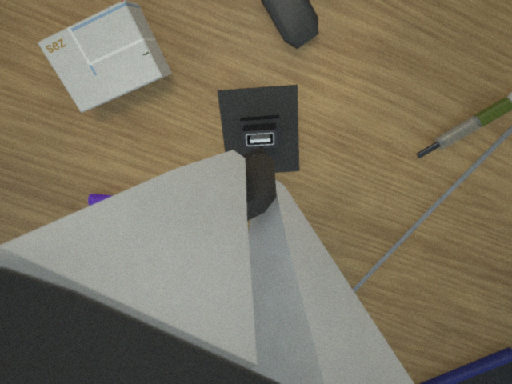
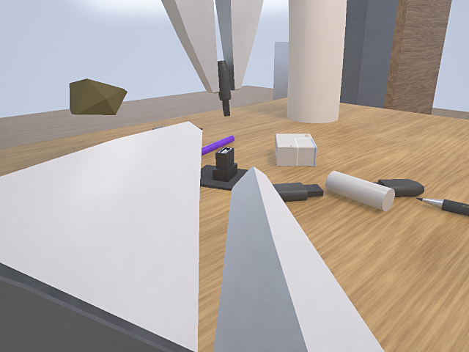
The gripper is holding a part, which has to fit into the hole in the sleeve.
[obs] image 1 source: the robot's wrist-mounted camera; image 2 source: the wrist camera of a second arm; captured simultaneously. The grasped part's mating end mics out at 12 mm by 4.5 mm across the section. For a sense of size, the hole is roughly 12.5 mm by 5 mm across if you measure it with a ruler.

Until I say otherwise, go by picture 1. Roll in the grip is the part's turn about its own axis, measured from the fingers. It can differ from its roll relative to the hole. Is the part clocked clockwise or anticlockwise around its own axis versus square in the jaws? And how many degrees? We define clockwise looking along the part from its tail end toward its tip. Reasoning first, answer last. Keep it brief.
Across its tip, its midline runs from [239, 163] to [264, 149]
Square in the fingers, that would run from [243, 167] to [261, 145]
So it's rolled about 21° clockwise
Answer: Clockwise, 21°
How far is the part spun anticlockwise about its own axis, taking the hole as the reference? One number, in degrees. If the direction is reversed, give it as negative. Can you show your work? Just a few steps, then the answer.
Across its tip, its midline runs from [239, 163] to [264, 149]
Matched to the hole, that would run from [236, 157] to [266, 155]
So it's rolled about 27° anticlockwise
Answer: 27
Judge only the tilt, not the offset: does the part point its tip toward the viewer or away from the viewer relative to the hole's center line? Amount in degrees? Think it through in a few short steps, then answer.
If it were straight, the part would be seen about 19° from end-on
It's seen about 25° from end-on
Its tail end leans 25 - 19 = 6° away from the viewer, so its tip points toward the viewer
Answer: Toward, 6°
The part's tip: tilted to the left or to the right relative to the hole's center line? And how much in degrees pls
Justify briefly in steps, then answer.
Tip at [251, 156]
30 mm back along its center line: [249, 196]
If it were straight, that would be at [248, 188]
The difference has a component of 1.4 px to the right
At about 3.14 px/mm, that's 1.4 / 3.14 = 0.4 mm
Its tail end leans asin(0.4 / 30) = 1° that way, so its tip points to the left
Answer: Left, 1°
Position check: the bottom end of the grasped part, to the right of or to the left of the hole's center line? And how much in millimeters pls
Left, 2.9 mm
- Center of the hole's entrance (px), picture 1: [260, 139]
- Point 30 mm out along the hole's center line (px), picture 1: [258, 161]
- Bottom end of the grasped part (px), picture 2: [226, 114]
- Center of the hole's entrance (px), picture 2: [224, 150]
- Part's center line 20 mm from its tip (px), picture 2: [223, 87]
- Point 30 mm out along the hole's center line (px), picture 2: [224, 111]
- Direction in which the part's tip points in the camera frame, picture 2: [0.10, 0.94, 0.32]
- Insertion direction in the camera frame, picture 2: [0.01, 0.94, 0.35]
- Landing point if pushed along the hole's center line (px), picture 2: [227, 149]
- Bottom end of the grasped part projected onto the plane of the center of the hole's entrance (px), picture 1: [254, 138]
